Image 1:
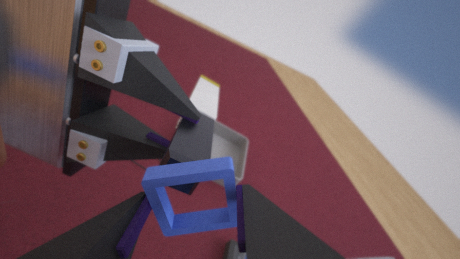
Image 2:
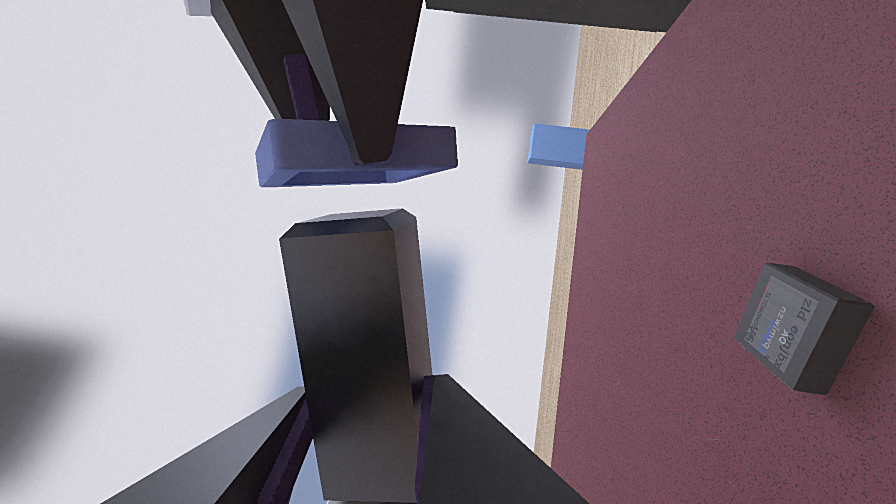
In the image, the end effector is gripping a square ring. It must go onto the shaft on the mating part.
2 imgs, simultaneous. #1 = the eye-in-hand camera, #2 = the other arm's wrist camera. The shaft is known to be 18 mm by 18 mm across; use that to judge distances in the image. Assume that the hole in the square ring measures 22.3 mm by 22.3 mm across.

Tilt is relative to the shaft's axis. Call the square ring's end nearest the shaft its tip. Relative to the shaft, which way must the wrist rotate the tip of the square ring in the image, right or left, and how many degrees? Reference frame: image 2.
Right, 2 degrees

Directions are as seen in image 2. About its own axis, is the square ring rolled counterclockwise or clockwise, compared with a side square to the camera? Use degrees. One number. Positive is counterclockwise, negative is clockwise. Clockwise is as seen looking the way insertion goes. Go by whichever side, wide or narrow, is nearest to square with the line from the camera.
+17

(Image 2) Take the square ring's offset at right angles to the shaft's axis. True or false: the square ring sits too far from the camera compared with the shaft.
True

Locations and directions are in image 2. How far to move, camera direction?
7.8 mm toward the camera.
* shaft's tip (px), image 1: (179, 176)
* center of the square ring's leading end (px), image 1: (196, 191)
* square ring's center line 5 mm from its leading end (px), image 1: (195, 202)
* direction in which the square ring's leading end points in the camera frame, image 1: [-0.08, -0.50, 0.86]
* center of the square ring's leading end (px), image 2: (351, 178)
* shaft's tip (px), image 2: (353, 214)
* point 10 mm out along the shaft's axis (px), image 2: (345, 155)
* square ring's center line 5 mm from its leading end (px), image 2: (349, 151)
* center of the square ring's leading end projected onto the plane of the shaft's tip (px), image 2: (356, 211)
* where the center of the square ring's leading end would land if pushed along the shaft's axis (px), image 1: (198, 180)

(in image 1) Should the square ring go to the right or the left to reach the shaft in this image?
The left
